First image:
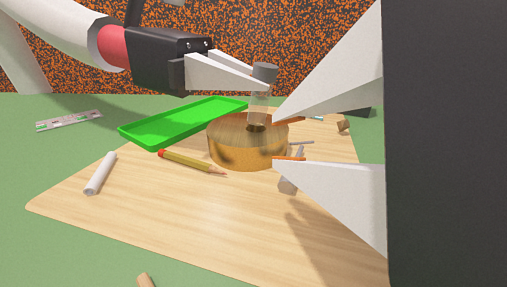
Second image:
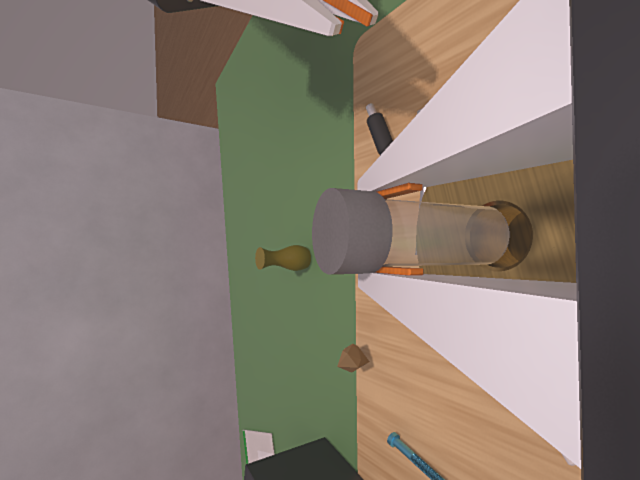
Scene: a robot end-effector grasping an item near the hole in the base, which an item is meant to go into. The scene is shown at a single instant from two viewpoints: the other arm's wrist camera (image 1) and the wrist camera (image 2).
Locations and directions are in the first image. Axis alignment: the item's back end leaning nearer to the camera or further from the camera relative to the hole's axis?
nearer
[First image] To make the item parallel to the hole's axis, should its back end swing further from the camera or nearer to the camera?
further
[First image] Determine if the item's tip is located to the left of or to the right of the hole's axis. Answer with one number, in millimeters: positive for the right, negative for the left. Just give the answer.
-0.2
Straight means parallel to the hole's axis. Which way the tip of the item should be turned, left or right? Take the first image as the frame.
It should be turned to the right.
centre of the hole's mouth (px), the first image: [255, 127]
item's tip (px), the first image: [255, 122]
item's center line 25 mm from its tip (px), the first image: [259, 101]
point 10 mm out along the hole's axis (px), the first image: [255, 119]
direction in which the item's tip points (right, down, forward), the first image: [-0.16, 0.82, 0.55]
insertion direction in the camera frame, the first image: [0.01, 0.86, 0.51]
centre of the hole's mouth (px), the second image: [496, 236]
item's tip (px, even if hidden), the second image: [485, 235]
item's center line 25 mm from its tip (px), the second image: [431, 234]
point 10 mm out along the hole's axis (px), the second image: [480, 235]
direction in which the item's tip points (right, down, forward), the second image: [0.91, 0.02, 0.41]
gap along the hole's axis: 7.0 mm
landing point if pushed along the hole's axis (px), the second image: [496, 236]
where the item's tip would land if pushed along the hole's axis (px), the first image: [255, 127]
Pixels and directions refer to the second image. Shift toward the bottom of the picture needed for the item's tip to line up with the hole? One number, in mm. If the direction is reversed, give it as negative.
0.0
